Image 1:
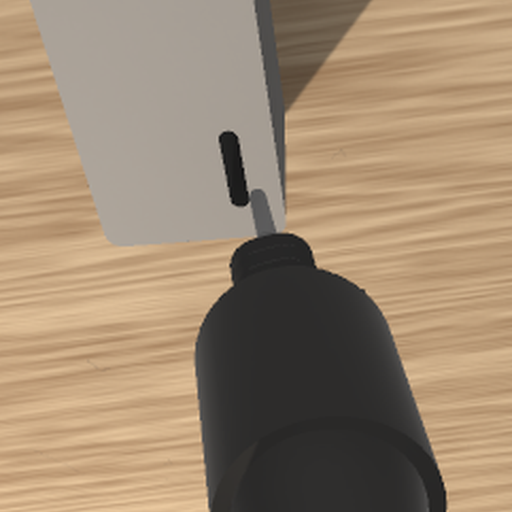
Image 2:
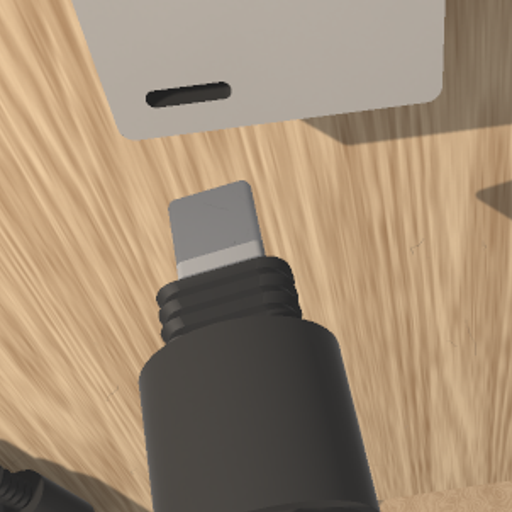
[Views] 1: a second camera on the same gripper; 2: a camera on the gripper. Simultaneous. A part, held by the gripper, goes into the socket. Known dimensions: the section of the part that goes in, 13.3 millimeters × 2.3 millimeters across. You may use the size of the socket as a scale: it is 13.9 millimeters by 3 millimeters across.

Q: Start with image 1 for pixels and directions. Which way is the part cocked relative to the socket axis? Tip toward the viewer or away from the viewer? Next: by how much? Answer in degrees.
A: 7.3° away

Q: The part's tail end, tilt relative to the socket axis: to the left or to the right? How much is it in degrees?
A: 6.4° right

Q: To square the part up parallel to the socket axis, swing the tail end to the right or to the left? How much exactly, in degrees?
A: 6.4° left

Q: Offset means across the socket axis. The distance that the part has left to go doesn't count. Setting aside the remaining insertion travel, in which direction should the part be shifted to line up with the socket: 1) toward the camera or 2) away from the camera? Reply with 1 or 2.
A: 2

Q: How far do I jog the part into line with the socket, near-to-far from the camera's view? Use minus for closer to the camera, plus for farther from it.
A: +3.0 mm

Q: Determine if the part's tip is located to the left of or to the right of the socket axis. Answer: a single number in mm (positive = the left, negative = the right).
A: -5.0

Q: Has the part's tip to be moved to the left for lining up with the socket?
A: Yes

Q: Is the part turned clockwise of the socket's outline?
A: No.
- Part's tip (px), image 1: (266, 227)
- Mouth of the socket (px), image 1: (234, 170)
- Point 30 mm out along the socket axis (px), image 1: (228, 297)
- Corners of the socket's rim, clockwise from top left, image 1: (217, 132), (237, 130), (250, 205), (231, 207)
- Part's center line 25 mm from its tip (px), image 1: (289, 330)
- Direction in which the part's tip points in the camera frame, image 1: [-0.22, -0.64, 0.73]
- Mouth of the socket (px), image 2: (188, 95)
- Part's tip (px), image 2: (208, 195)
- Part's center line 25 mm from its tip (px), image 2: (232, 328)
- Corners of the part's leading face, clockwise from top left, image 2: (168, 201), (245, 178), (249, 189), (173, 211)
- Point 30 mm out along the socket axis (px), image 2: (185, 222)
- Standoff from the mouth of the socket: 18.0 mm
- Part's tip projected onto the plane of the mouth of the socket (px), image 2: (208, 123)
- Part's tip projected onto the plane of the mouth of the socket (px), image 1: (267, 156)

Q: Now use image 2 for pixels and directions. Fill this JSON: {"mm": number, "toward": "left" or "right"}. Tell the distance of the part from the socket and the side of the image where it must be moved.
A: {"mm": 3.3, "toward": "left"}
